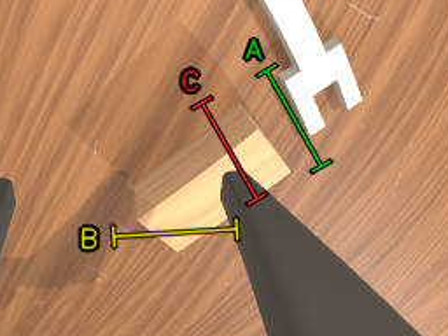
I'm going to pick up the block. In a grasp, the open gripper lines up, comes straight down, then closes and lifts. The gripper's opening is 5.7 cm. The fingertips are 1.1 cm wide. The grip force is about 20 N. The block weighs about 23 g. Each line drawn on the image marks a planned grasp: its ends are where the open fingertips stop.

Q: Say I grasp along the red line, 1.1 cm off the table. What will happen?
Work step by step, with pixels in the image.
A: Open fingertips: (202, 102) and (256, 199)
Way in: clear.
The fingers overlap it by 1.3 cm from their tips.
Width at the pads: 2.8 cm
Once gripped, the pads press on it about 10° from head-on.
Weight: about 23 g
Center of mass: (208, 179), 1.4 cm horizontally from the middle of where it's gripped
The pads can hold that.
Answer: It's held firmly, and lifts cleanly.
